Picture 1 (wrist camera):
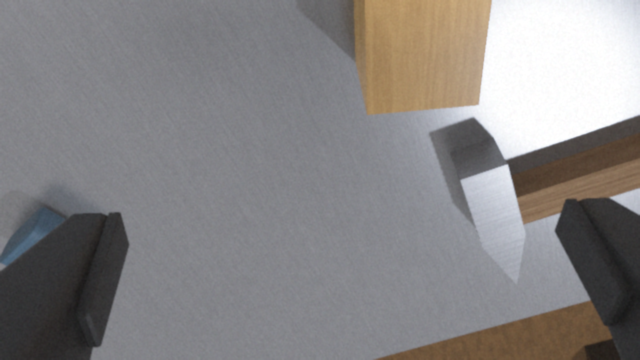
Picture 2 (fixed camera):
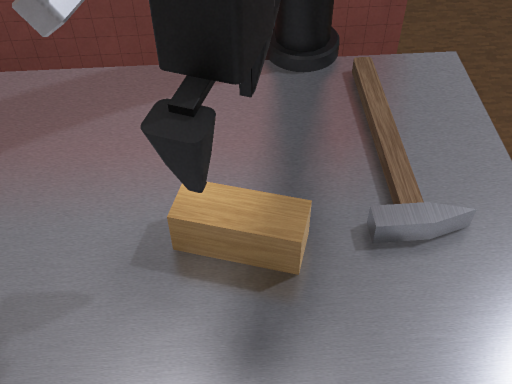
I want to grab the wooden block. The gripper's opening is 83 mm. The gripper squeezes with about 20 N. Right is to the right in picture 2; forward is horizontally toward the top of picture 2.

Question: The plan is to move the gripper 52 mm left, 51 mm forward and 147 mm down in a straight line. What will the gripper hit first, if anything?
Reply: Nothing
